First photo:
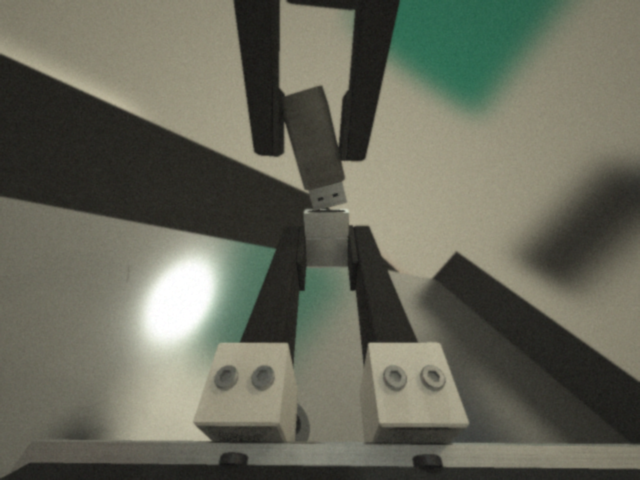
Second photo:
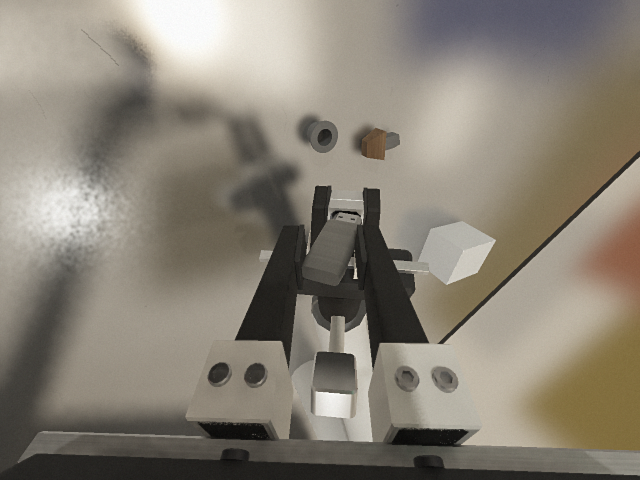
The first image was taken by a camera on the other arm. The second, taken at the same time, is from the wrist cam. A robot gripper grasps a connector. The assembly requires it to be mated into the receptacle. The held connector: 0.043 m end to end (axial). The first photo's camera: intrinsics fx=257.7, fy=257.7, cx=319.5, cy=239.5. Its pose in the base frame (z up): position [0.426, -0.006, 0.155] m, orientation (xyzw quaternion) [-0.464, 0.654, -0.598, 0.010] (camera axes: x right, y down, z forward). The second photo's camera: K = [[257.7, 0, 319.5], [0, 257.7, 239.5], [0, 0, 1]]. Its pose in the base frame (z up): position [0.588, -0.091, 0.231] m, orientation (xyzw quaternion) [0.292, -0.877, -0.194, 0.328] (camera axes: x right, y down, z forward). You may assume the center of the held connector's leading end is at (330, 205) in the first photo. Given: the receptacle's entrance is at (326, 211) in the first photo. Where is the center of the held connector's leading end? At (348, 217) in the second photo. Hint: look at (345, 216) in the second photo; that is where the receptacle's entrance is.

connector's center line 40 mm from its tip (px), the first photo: (303, 101)
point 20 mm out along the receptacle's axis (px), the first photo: (325, 161)
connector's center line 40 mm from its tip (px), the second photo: (321, 271)
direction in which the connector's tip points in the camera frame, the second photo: [0.35, -0.59, 0.73]
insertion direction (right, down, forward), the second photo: [0.11, -0.55, 0.83]
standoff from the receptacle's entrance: 0.21 cm
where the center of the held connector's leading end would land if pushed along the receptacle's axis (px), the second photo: (348, 215)
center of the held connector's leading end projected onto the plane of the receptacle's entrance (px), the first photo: (330, 210)
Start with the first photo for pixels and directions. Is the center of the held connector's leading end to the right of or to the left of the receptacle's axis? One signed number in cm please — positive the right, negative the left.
+0.17
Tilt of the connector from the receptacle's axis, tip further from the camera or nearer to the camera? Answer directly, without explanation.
further
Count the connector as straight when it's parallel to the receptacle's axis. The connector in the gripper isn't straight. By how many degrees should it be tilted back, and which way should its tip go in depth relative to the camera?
5°, tip toward the camera
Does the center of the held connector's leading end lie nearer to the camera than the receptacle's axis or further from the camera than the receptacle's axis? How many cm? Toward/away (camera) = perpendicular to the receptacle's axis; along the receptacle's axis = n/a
further, 0.07 cm
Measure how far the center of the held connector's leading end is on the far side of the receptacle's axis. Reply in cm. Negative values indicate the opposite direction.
+0.07
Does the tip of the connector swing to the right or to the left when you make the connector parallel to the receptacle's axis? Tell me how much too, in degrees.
left, 14°
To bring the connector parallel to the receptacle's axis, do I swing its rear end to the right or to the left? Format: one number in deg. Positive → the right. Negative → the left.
+14
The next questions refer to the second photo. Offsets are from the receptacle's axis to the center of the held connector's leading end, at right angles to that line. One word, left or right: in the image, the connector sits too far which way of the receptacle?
right
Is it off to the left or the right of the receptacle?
right
